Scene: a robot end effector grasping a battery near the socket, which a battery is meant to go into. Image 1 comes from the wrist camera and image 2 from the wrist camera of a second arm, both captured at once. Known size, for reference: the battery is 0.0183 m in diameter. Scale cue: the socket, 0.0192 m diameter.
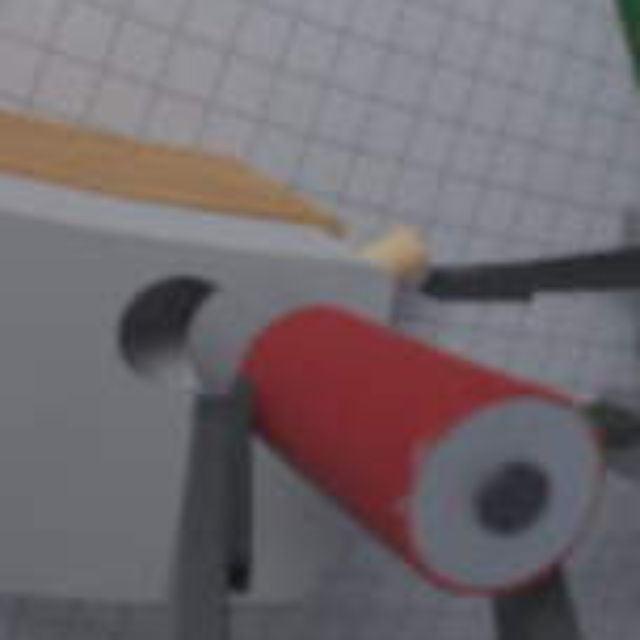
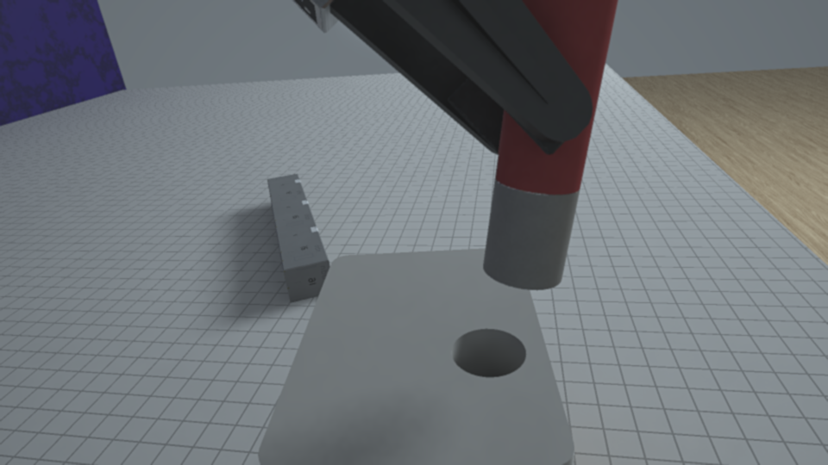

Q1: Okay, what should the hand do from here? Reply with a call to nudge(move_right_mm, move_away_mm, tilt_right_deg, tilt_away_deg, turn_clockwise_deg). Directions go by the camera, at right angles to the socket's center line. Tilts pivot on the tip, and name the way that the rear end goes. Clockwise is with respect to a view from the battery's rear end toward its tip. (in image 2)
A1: nudge(-8.1, 0.5, -8, -6, 0)
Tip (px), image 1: (255, 342)
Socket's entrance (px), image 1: (179, 332)
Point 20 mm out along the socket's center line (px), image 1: (222, 383)
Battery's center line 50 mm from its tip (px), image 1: (423, 448)
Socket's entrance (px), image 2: (488, 351)
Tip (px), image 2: (521, 273)
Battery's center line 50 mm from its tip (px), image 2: (559, 47)
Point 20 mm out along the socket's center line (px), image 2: (487, 286)
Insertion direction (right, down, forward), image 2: [0.09, 0.90, 0.44]
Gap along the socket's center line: 24.2 mm
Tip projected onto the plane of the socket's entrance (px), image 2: (520, 354)
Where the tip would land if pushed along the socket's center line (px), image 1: (198, 286)
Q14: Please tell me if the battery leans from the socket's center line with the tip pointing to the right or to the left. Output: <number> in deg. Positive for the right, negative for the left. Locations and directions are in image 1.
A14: 3
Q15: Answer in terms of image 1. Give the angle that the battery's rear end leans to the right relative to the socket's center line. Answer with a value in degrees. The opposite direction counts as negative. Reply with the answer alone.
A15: -3
